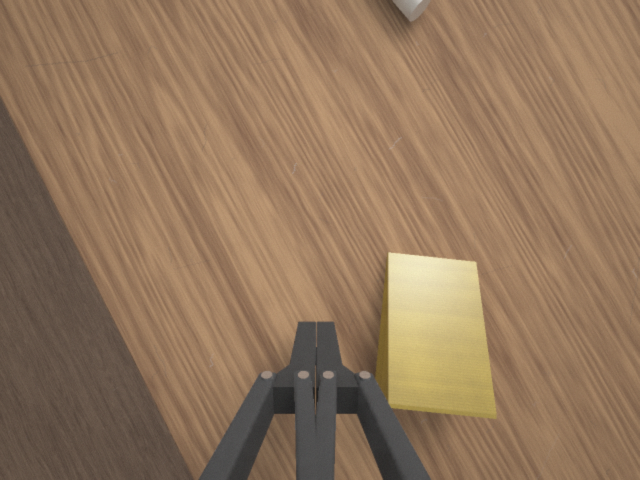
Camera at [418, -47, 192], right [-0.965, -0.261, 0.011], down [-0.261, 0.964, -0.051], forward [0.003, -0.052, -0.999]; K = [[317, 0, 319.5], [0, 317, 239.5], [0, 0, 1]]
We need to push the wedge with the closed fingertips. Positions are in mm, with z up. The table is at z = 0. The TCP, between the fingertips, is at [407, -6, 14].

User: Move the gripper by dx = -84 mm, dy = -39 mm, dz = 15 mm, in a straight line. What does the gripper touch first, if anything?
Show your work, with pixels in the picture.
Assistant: Path of the gripper's tip: [316, 332] to [493, 308]
Height above the table: 14 mm to 28 mm
After 28 mm, a finger hits the wedge at [388, 345].
Answer: The wedge

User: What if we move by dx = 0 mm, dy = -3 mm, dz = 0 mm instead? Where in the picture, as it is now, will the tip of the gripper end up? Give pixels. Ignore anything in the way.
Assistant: [317, 327]

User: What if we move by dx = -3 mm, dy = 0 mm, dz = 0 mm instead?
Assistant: [322, 334]

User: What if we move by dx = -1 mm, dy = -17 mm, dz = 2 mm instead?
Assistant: [325, 303]

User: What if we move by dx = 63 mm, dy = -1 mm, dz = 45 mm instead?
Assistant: [171, 317]
